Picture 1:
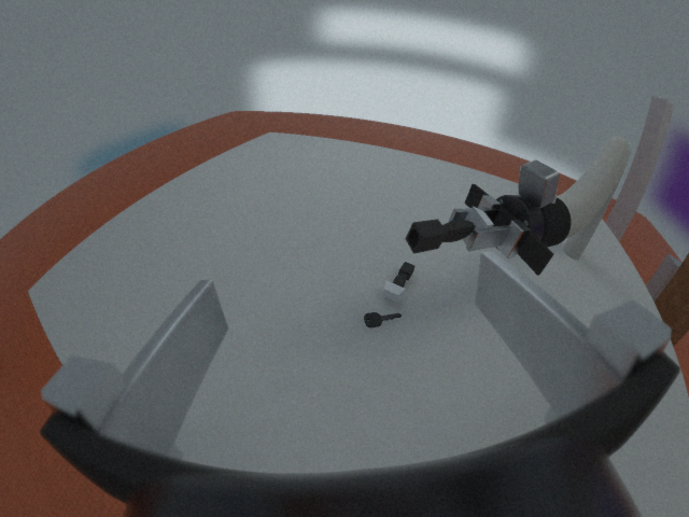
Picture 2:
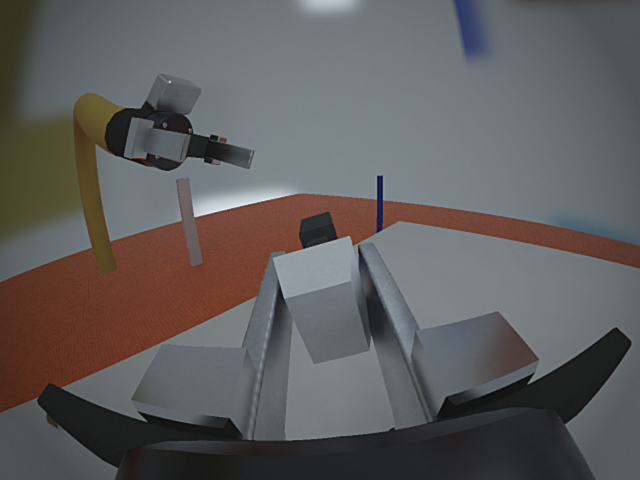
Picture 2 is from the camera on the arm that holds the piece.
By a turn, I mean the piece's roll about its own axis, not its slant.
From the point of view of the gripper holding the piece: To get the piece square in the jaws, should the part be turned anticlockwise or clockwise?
Clockwise
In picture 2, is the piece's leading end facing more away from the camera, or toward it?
Away
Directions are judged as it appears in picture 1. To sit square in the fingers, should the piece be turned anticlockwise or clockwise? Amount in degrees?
Anticlockwise, 11 degrees
